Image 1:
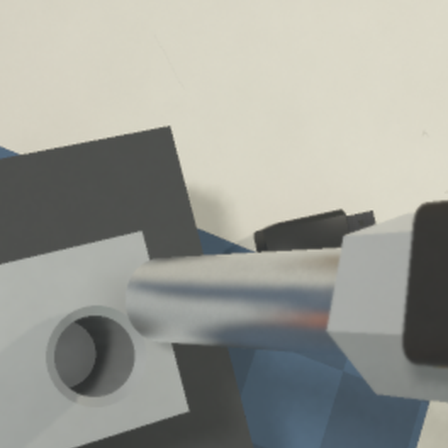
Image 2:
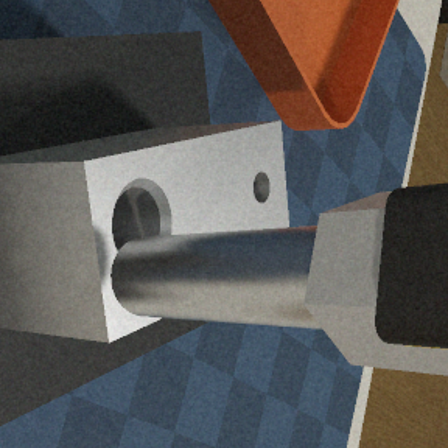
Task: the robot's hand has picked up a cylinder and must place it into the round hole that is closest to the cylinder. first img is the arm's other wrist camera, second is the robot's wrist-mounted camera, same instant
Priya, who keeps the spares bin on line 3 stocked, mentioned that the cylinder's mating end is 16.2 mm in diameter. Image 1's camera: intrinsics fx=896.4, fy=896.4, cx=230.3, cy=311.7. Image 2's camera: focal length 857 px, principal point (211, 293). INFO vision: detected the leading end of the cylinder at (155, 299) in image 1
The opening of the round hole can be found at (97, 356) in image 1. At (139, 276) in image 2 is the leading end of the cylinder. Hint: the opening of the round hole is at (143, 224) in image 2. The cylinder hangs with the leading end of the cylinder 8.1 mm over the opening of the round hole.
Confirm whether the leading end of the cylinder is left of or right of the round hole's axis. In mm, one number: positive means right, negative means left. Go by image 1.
+9.7
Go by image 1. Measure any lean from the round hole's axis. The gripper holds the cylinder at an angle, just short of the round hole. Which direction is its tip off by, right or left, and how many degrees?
Left, 16.9 degrees
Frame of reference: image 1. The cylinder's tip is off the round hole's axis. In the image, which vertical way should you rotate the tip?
Down
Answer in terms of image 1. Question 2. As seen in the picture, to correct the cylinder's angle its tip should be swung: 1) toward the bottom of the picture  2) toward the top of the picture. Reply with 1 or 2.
1
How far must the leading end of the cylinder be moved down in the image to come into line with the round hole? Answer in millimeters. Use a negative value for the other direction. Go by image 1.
+11.1
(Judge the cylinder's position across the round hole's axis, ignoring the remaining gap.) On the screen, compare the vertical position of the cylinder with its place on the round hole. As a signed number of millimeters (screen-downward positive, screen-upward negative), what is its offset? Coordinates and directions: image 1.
-11.1 mm
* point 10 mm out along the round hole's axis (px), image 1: (108, 357)
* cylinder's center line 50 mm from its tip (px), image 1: (334, 301)
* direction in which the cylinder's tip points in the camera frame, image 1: [-0.61, -0.02, 0.79]
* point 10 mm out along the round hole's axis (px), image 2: (179, 225)
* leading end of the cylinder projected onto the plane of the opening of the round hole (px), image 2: (110, 274)
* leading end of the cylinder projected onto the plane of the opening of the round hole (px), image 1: (144, 301)
